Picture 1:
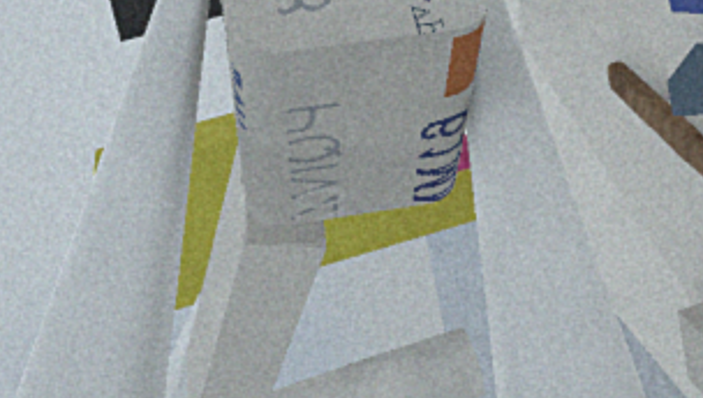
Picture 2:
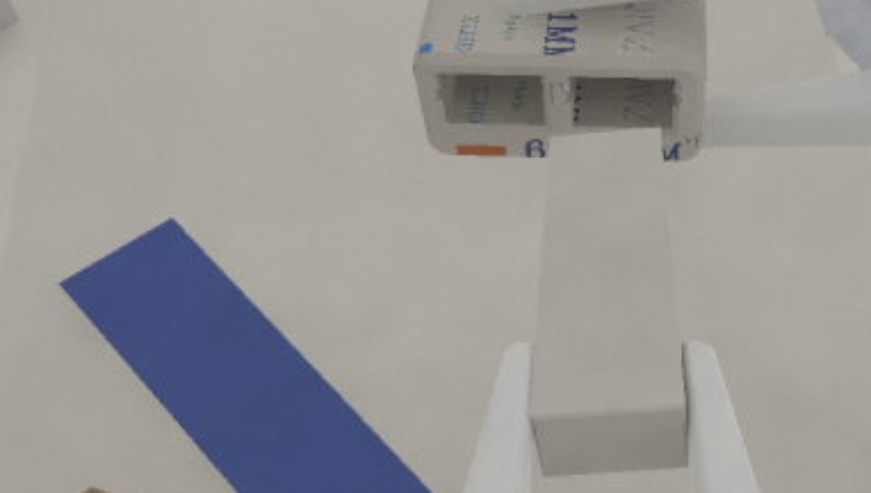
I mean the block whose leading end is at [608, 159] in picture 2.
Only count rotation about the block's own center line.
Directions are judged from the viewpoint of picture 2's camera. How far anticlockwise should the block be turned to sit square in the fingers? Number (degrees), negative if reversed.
-5

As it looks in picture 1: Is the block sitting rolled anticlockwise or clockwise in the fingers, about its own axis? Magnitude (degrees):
clockwise, 5 deg

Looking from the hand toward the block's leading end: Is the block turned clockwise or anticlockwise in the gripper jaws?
anticlockwise

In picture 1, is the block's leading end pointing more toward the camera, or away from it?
toward
